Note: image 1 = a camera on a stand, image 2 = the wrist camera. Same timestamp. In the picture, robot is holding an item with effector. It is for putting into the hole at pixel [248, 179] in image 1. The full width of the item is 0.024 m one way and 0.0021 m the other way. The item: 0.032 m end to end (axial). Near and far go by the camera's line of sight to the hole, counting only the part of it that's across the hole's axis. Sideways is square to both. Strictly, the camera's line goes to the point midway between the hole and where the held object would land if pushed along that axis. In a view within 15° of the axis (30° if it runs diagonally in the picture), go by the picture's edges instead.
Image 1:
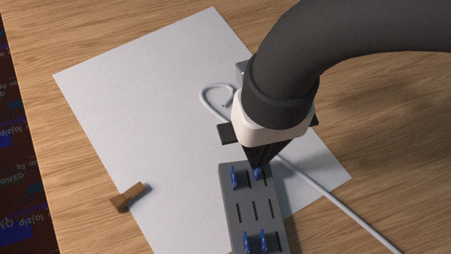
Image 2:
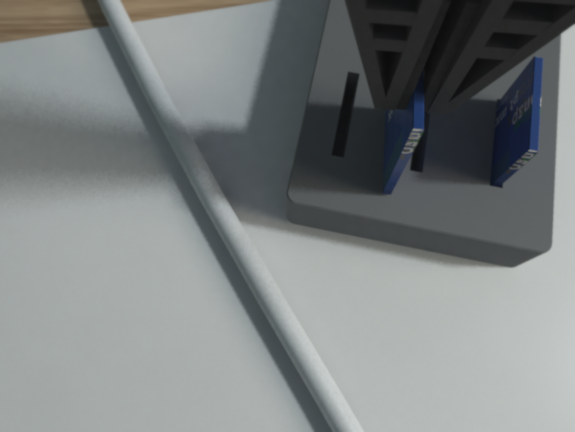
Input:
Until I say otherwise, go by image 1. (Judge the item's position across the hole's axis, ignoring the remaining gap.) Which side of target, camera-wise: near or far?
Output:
Far.

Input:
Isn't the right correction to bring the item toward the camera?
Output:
Yes

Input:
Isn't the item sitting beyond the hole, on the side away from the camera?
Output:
Yes

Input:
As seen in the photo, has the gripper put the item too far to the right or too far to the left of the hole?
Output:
It has put it too far to the right.

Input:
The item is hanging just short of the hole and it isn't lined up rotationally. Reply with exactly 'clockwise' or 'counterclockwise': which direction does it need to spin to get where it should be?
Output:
clockwise

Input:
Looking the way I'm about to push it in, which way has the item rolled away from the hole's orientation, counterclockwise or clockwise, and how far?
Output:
Counterclockwise, 6.1°.
